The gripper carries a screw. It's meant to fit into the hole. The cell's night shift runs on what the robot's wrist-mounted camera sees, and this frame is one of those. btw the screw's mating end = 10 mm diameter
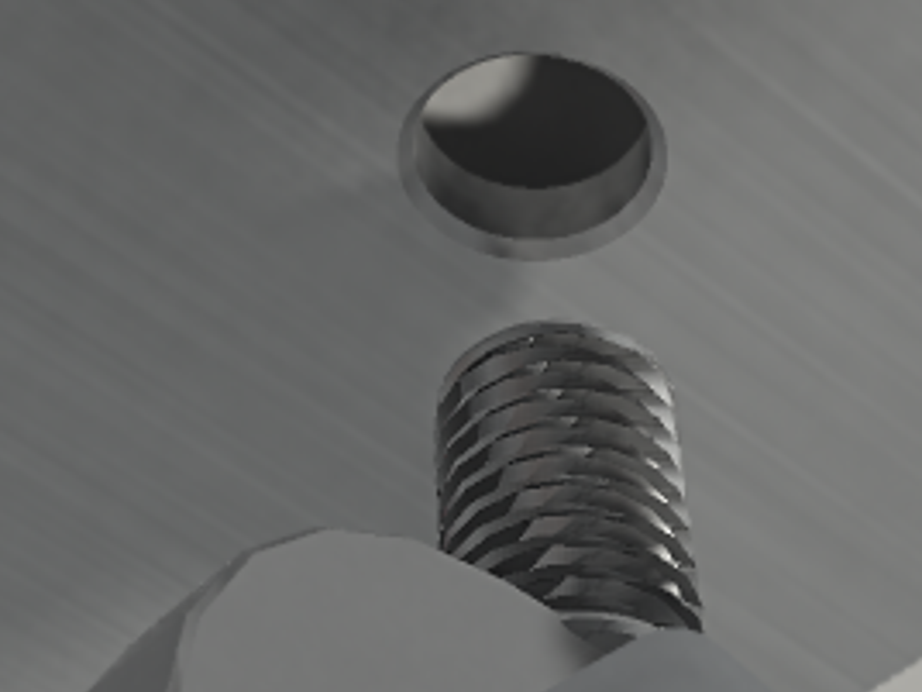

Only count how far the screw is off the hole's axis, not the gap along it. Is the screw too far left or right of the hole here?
right
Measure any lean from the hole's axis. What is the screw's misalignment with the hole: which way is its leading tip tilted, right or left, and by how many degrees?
Left, 4 degrees
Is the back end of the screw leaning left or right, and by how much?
Right, 4°
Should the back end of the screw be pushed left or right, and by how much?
Left, 4°
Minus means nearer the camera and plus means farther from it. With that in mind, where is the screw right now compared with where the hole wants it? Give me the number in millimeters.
+3.2 mm
